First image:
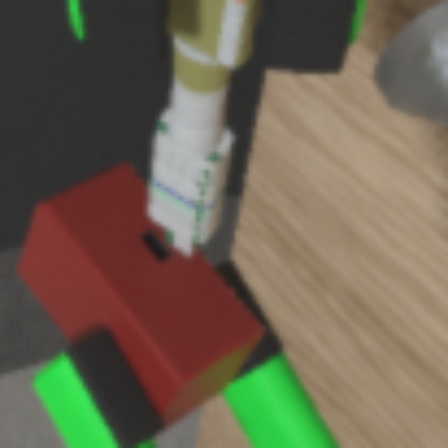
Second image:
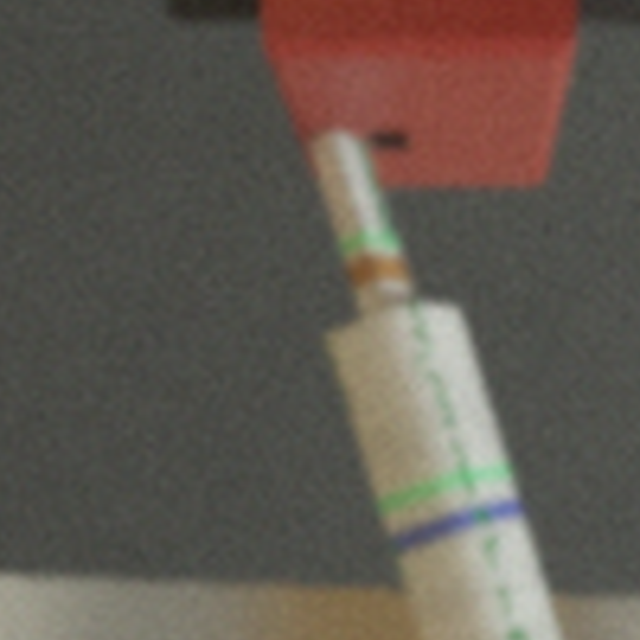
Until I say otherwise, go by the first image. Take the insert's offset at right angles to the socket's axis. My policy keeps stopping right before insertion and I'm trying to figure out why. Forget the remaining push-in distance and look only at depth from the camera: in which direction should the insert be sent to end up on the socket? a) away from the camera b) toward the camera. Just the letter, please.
b
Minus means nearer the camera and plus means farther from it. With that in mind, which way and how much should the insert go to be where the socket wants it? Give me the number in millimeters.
-1.9 mm
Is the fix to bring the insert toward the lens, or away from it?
Toward the lens, 1.9 mm.
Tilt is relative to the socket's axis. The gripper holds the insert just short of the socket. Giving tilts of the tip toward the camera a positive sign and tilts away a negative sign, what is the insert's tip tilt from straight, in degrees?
-16°
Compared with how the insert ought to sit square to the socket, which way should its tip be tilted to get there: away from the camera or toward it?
Toward it
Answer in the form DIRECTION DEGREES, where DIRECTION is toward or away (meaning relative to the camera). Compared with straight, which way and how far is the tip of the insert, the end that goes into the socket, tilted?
away 16
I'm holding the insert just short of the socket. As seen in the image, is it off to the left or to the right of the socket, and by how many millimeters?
To the right, 3.4 mm
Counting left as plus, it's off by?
-3.4 mm
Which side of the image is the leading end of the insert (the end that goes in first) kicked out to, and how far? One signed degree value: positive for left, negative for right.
-7°
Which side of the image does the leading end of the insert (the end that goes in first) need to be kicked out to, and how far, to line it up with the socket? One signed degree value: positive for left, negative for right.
7°
